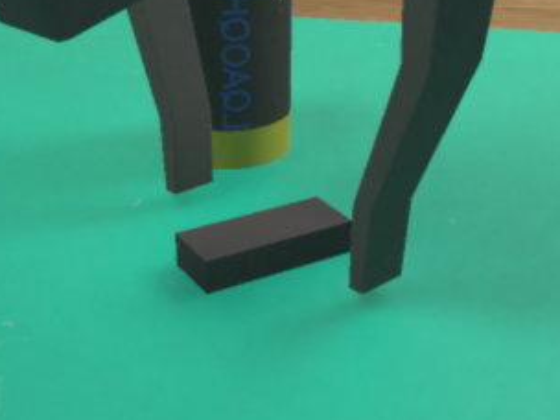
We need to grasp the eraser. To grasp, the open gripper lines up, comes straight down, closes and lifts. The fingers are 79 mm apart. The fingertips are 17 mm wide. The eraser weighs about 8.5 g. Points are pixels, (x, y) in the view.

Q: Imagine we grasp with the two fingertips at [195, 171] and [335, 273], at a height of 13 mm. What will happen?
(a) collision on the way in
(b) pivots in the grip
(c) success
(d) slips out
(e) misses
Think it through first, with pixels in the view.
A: Way in: clear.
Between the pads: nothing. They close 3 mm short of it.
Answer: e
